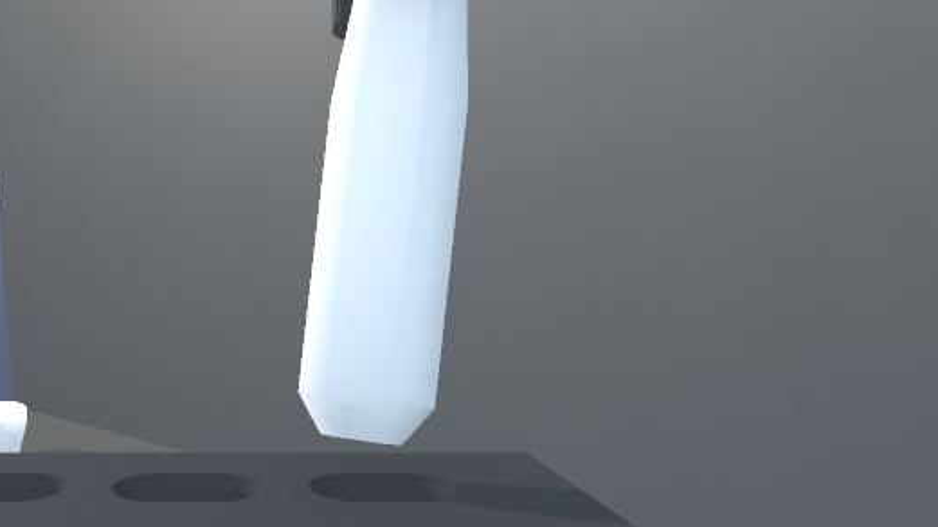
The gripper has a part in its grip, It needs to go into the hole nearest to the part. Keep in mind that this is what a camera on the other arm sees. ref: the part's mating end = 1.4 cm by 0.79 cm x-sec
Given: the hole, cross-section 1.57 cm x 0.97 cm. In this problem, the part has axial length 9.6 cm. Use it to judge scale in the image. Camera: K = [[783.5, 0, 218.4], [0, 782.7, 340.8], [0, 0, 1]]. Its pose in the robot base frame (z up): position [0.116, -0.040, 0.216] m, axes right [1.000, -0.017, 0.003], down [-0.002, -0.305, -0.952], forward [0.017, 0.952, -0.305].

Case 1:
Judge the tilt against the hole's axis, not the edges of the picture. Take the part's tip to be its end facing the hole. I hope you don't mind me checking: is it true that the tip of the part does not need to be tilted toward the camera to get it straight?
Yes

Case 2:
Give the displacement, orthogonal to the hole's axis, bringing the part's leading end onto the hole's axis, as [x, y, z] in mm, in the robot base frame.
[2.5, -0.1, 0.0]

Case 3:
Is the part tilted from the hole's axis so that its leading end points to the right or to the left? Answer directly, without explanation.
left

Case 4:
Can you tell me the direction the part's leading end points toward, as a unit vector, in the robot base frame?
[-0.12, -0.33, -0.94]

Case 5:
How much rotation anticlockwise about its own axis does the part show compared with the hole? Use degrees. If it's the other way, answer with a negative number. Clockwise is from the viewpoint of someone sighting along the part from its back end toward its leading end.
-23

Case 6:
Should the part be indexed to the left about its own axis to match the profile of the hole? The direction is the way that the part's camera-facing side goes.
no

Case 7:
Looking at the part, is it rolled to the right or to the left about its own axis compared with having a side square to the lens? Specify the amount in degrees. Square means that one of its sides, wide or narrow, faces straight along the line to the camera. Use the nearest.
left, 12°

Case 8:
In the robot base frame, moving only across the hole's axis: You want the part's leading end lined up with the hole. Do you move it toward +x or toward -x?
+x

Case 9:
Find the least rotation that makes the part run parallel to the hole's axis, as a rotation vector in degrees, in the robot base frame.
[9, -7, 1]
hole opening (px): x=383, y=486
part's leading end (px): x=360, y=438
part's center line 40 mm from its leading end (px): x=403, y=57
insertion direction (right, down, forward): [0.00, 0.99, 0.13]

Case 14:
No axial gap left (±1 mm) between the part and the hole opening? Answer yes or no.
no
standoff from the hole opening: 5 mm
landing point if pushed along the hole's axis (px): x=359, y=486
